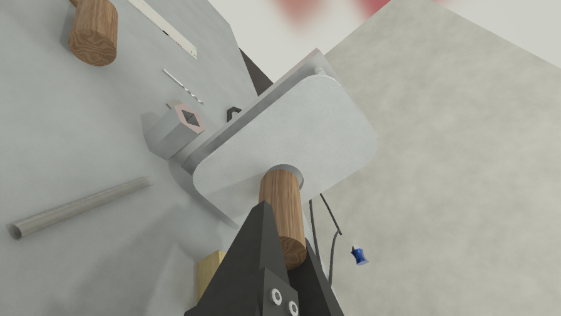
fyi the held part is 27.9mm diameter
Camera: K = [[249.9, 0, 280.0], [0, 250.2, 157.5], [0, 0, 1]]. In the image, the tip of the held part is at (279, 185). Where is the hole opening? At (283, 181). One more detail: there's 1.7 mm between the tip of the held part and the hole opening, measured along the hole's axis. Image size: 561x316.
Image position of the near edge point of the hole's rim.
(283, 164)
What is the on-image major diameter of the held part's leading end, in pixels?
38 px
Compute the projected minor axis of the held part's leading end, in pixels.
31 px
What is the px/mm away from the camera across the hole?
1.1
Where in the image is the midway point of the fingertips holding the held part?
(281, 223)
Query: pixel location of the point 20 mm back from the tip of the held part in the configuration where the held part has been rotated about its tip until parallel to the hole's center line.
(279, 203)
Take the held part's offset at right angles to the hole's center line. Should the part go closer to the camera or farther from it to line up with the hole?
Closer
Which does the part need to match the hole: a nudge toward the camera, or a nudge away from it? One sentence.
It needs a nudge toward the camera.
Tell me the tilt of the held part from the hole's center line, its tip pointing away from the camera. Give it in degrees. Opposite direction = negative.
-2
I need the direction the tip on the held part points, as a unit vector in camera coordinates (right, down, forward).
[-0.01, -0.52, 0.85]
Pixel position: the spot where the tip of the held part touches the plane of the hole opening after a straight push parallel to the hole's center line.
(279, 183)
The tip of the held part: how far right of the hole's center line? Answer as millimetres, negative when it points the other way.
-2.9
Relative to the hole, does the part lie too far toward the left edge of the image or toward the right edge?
It lies too far toward the left edge.
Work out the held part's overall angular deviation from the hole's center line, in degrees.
2 deg
